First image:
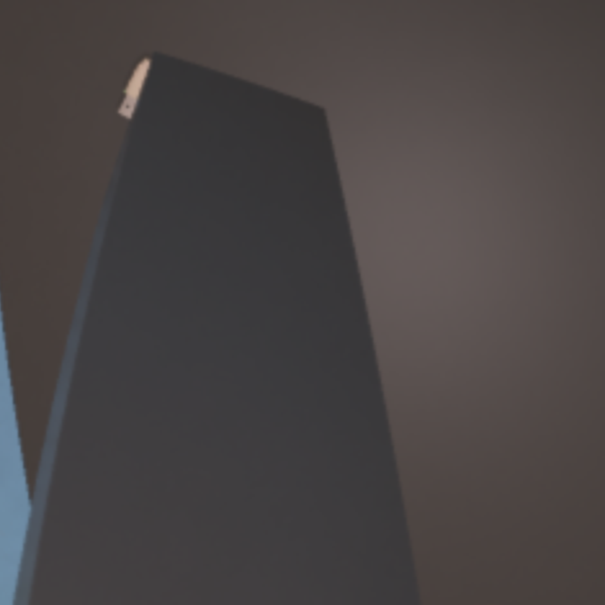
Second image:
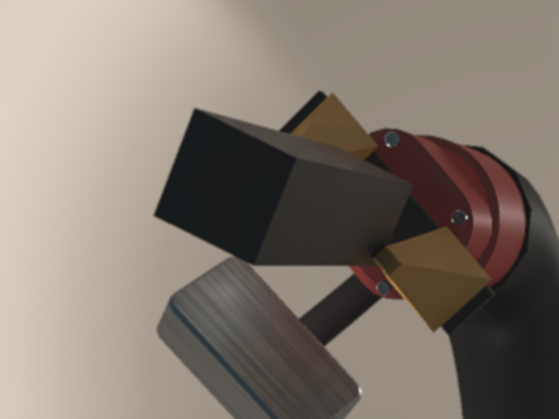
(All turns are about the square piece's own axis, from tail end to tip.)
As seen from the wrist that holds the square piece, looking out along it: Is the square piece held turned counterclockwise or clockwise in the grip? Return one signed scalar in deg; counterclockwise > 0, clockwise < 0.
-23.4
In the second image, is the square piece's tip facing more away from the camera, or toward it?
Toward
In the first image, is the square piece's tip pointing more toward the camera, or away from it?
Away
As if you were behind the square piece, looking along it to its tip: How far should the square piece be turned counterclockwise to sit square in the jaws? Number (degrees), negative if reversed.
23.4
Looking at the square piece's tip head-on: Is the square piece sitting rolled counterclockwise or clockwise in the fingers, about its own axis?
Counterclockwise
